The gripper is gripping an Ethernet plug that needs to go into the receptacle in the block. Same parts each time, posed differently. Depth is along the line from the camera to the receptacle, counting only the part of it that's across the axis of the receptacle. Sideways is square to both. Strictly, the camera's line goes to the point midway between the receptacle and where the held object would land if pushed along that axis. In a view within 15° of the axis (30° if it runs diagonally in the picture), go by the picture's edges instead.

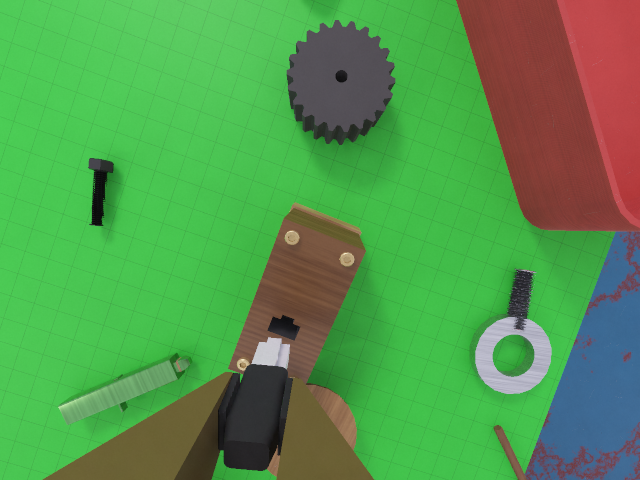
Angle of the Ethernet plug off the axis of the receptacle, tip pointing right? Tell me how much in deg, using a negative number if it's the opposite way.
-2
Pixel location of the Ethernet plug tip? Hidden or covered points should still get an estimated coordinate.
(274, 350)
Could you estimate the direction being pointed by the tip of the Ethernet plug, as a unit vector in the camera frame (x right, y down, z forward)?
[0.02, -0.28, 0.96]

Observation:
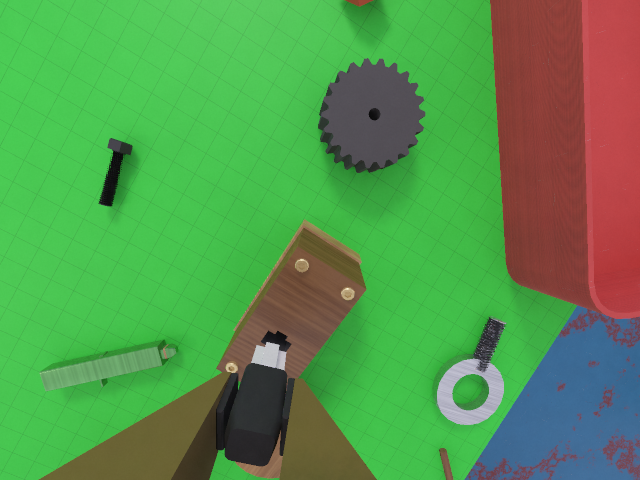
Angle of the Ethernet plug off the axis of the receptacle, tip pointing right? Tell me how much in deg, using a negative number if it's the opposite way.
-2
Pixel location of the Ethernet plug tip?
(269, 356)
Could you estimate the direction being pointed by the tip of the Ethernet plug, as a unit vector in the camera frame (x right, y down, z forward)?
[-0.05, -0.16, 0.99]

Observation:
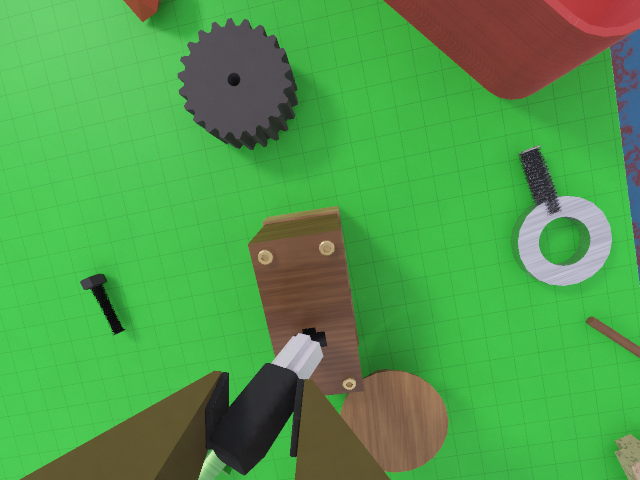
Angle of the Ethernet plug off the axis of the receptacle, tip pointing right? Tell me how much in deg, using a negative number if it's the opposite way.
27
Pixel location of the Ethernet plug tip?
(308, 345)
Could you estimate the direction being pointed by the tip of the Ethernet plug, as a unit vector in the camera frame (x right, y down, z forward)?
[0.49, -0.45, 0.75]

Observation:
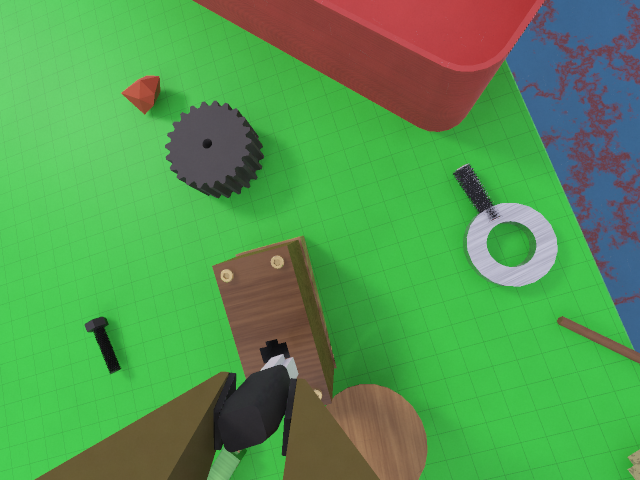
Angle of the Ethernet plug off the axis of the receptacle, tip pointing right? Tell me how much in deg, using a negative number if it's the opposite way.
6
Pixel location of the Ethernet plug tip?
(281, 369)
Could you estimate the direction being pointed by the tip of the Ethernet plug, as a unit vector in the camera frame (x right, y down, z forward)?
[0.11, 0.08, 0.99]

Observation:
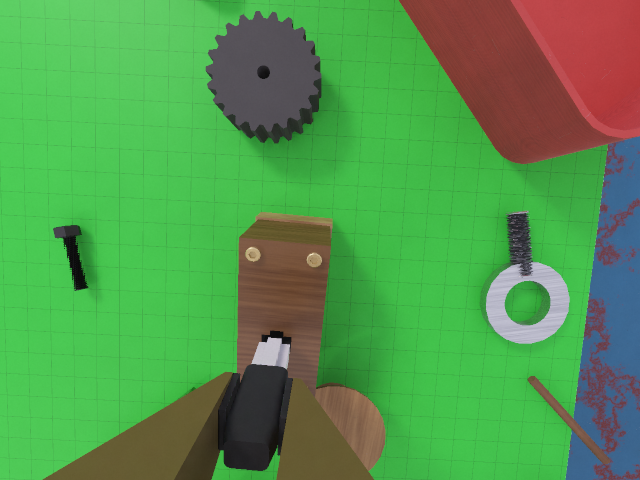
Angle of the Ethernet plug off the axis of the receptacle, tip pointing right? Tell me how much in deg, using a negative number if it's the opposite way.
0
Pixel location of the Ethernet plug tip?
(274, 350)
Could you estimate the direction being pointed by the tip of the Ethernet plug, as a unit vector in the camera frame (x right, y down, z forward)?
[0.02, -0.28, 0.96]
